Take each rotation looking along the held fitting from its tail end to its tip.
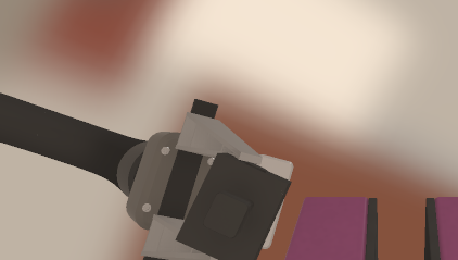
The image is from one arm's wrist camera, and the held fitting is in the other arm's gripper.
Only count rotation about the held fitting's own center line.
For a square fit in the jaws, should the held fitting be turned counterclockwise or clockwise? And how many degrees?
11 degrees clockwise
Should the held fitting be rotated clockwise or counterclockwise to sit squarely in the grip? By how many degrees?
11 degrees clockwise
